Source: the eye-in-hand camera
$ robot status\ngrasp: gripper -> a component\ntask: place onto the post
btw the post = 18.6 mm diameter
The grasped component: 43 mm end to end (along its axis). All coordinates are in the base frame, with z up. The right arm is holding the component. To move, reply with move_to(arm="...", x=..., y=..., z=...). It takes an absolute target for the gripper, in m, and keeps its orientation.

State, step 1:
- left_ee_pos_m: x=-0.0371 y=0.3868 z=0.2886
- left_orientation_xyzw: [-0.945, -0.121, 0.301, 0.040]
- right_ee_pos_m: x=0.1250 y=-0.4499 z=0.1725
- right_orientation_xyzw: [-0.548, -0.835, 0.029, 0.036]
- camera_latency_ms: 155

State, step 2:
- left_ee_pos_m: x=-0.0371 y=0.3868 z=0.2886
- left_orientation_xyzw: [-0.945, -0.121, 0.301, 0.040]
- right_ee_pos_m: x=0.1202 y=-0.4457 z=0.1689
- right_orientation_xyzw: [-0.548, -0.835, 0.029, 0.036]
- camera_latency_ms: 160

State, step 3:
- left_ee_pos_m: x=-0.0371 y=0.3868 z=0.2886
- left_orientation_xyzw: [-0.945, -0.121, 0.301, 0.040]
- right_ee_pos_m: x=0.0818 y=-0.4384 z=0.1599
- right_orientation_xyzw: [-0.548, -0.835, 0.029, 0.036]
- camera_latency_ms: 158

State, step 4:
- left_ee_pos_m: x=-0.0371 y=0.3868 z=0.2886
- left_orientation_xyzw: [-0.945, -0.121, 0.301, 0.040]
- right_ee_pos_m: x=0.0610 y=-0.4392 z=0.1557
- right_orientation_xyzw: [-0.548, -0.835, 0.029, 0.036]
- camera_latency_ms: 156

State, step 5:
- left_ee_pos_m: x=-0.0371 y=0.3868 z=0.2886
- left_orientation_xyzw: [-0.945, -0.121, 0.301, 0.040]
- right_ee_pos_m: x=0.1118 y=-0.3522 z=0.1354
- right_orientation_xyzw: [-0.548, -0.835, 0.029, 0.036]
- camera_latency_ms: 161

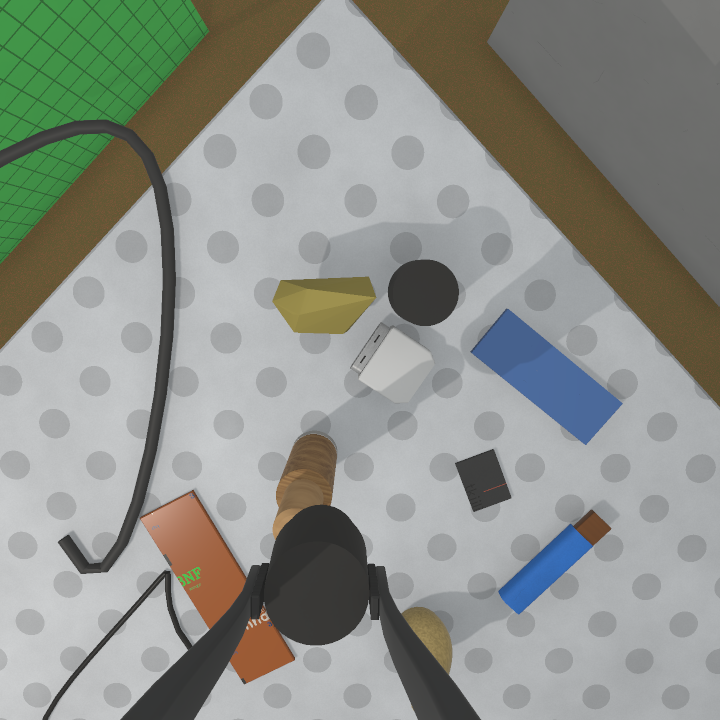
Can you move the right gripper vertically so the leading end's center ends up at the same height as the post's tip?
move_to(arm="right", x=0.1118, y=-0.3522, z=0.1255)
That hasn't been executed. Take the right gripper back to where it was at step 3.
move_to(arm="right", x=0.0818, y=-0.4384, z=0.1599)
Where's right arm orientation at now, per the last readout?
[-0.548, -0.835, 0.029, 0.036]
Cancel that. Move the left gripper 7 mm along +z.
move_to(arm="left", x=-0.0371, y=0.3868, z=0.2956)
